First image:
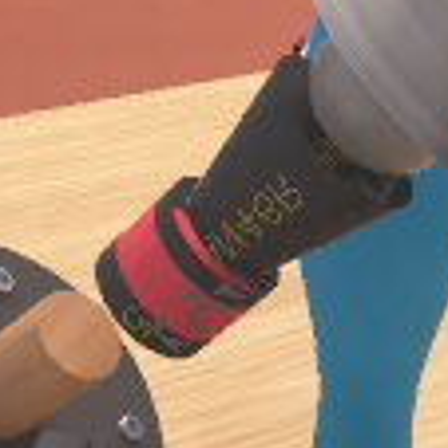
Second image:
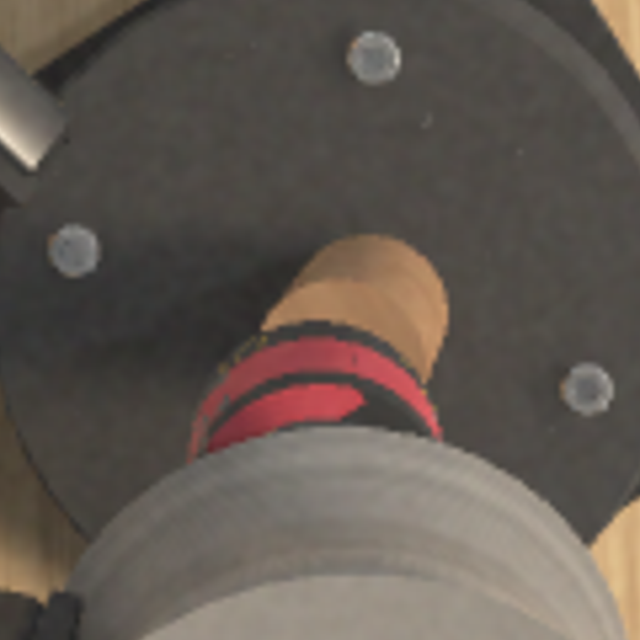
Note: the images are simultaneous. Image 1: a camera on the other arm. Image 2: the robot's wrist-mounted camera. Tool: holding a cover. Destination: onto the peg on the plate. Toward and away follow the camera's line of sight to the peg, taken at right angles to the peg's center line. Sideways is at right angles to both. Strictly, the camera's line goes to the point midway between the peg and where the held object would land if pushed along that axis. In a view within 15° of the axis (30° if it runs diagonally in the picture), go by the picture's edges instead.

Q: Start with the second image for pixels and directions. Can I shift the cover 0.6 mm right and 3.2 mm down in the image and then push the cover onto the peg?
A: Not yet. That move goes the wrong way. Swing the cover's rear end 9 deg left and 6 deg up in the image, pivoting on its leading end. Shift the cover 0.6 mm right and 3.2 mm up in the image. Then slide it straight on.
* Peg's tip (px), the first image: [80, 334]
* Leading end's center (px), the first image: [149, 302]
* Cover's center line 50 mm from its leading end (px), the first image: [419, 66]
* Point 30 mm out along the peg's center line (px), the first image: [218, 235]
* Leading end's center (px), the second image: [314, 437]
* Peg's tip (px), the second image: [340, 365]
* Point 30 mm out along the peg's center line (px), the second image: [290, 454]
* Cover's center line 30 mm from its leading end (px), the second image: [327, 585]
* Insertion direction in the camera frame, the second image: [0.04, -0.23, 0.97]
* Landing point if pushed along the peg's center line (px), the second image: [333, 402]
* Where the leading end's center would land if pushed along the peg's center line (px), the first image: [99, 338]

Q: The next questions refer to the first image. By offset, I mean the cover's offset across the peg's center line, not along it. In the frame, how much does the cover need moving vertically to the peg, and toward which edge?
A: 2.0 mm, toward the top edge

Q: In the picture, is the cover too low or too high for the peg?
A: It's too low in the picture.
